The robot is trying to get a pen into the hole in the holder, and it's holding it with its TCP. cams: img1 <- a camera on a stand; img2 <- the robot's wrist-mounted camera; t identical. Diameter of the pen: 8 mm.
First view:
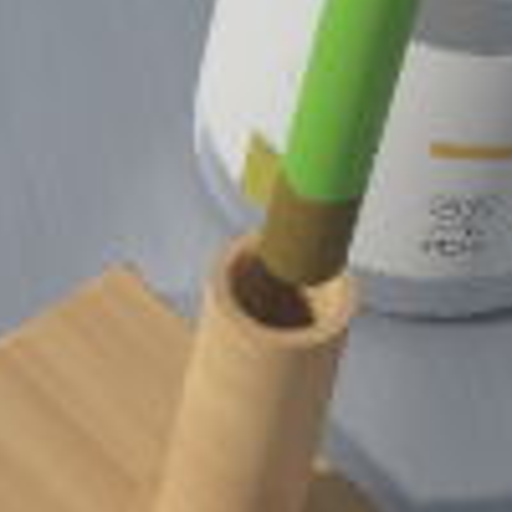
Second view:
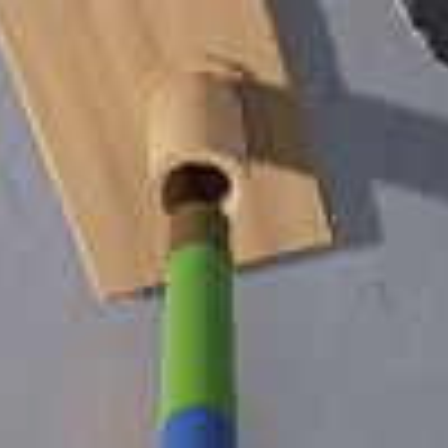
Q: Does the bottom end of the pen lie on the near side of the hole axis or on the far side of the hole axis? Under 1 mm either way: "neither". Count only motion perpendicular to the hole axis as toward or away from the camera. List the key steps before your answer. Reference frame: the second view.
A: The second view: leading end at (199, 224), hole at (200, 195)
The first view: leading end at (301, 256), hole at (284, 286)
Let g be the gap along the axis, d the offset away from the second view's camera, and s the offset to the right in the second view
s ≈ -0.3 mm
In the second view it looks 4.0 mm out along the axis: 0.36 g + 0.93 d = 4.0
In the first view it looks 3.0 mm out along the axis: 0.63 g - 0.59 d + 0.5 s = 3.0
Solving: g = 6.6 mm, d = 1.7 mm
So: Far side

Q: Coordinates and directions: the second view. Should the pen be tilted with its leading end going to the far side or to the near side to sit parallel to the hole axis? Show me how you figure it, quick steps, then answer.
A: If it were straight, the pen would be seen about 22° from end-on
It's seen about 25° from end-on
Its rear end leans 25 - 22 = 3° to the far side, so its leading end points to the near side
So: Far side

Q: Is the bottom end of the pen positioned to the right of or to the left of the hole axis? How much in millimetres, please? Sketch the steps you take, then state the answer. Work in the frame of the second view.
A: Leading end at (199, 224), hole at (200, 195)
Gap along the axis ≈ 6.6 mm
Pushed straight in, it lands at (198, 206)
Its miss has a component of 2.5 px left
Scale that way ≈ 7.64 px/mm
Offset = 2.5 / 7.64 = 0.3 mm
So: Left, 0.3 mm
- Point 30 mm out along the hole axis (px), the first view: (336, 76)
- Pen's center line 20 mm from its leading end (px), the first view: (337, 125)
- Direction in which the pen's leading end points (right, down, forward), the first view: [-0.09, 0.68, 0.72]
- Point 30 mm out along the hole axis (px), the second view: (205, 286)
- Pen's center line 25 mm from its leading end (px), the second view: (199, 313)
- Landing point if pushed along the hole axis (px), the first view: (290, 301)
